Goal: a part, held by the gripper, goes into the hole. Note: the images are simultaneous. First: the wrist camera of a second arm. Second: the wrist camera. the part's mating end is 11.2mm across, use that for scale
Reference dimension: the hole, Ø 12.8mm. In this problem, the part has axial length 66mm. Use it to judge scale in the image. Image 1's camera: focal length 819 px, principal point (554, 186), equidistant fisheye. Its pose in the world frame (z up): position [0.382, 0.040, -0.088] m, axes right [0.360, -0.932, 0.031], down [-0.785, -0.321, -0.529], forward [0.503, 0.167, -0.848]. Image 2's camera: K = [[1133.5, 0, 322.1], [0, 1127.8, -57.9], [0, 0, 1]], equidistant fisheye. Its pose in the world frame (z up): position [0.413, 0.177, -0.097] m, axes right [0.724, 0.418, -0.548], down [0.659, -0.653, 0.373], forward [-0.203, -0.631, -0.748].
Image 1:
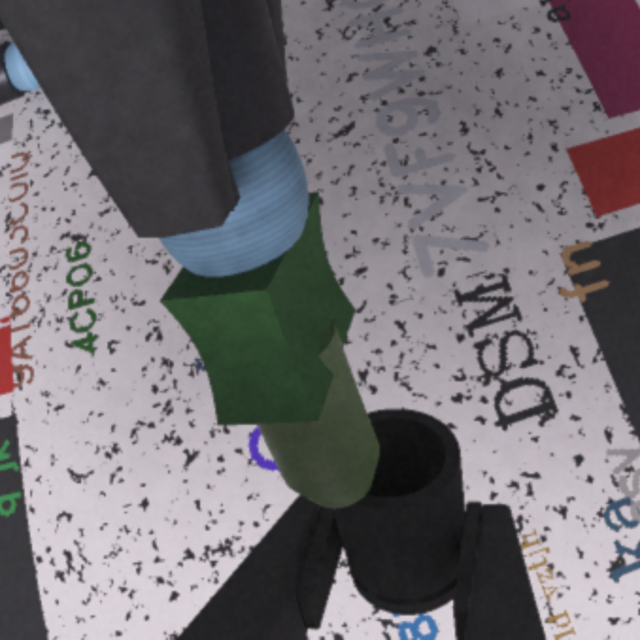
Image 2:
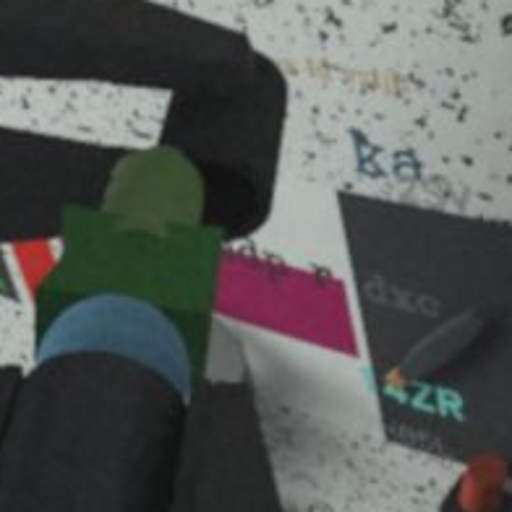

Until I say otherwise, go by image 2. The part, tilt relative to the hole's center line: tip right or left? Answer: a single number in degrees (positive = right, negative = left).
-1
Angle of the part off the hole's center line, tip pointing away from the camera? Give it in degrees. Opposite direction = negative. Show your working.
If it were straight, the part would be seen about 44° from end-on
It's seen about 34° from end-on
Its tail end leans 44 - 34 = 10° toward the camera, so its tip points away from the camera
Answer: 10
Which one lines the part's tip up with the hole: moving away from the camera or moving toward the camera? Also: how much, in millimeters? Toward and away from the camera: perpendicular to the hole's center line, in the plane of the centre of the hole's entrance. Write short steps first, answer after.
Image 2: tip at (161, 170), hole at (208, 198)
Image 1: tip at (341, 484), hole at (391, 455)
Let g be the gap along the axis, d the offset away from image 2's camera, and s the offset to the right in image 2
s ≈ -6.4 mm
In image 2 it looks -2.2 mm out along the axis: 0.7 g + 0.71 d + 0.02 s = -2.2
In image 1 it looks -2.5 mm out along the axis: 0.69 g - 0.26 d + 0.68 s = -2.5
Solving: g = 1.2 mm, d = -4.1 mm
Answer: 4.1 mm away
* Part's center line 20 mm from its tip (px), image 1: (281, 343)
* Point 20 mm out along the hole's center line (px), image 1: (371, 321)
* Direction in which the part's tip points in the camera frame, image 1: [0.15, 0.89, 0.44]
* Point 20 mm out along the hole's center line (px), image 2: (182, 318)
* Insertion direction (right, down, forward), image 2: [0.07, -0.51, 0.86]
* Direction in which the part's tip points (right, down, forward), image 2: [0.01, -0.36, 0.93]
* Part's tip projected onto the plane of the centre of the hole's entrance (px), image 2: (163, 163)
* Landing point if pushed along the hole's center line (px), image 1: (343, 491)
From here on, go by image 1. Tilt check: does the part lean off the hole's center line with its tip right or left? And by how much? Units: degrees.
9° right
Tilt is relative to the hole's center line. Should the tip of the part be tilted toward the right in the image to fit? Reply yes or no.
no
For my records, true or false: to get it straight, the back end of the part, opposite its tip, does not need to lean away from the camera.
True
